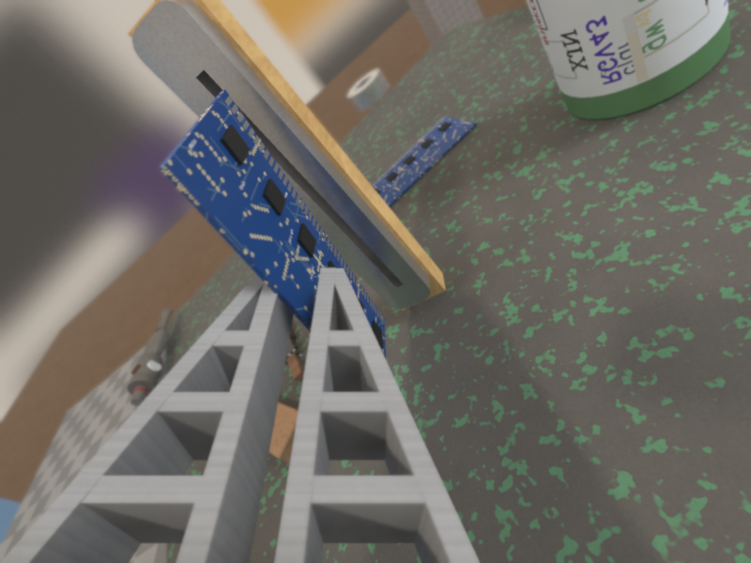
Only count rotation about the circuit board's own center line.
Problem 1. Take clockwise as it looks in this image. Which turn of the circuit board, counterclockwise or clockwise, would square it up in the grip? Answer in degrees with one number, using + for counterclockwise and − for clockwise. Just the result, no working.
-26
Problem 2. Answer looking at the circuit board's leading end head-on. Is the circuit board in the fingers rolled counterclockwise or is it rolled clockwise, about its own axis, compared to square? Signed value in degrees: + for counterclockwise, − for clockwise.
-26
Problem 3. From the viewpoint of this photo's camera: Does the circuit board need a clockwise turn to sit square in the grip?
Yes
